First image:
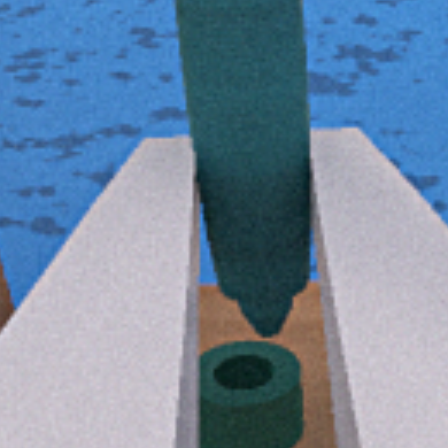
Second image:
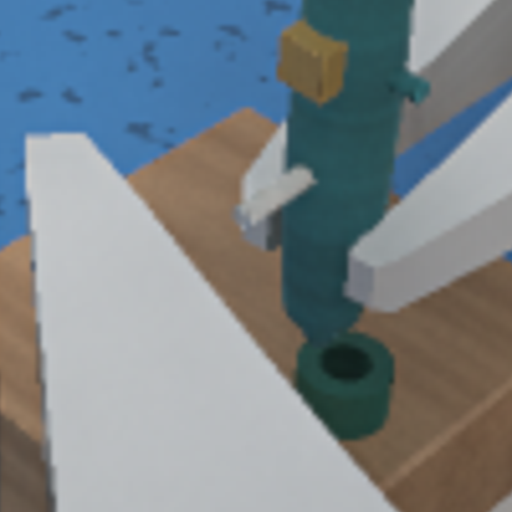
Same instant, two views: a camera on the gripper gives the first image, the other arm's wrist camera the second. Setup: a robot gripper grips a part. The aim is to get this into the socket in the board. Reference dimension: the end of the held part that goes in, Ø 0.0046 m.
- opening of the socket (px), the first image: (244, 372)
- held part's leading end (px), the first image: (268, 331)
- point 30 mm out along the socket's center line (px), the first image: (220, 47)
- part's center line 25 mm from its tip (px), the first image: (244, 60)
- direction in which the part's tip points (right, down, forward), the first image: [0.05, 0.92, 0.40]
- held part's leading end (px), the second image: (318, 341)
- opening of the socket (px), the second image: (345, 362)
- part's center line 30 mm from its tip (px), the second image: (346, 99)
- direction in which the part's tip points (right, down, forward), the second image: [-0.03, 0.79, 0.61]
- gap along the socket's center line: 2.7 mm
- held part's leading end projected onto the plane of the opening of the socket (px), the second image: (316, 361)
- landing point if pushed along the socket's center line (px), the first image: (270, 357)

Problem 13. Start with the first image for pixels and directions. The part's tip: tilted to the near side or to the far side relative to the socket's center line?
near side

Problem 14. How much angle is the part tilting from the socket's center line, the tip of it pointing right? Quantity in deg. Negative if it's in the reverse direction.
1

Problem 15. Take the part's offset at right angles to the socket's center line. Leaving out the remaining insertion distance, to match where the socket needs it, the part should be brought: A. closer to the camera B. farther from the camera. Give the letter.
A

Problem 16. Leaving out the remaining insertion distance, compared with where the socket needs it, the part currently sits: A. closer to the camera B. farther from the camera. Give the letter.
B
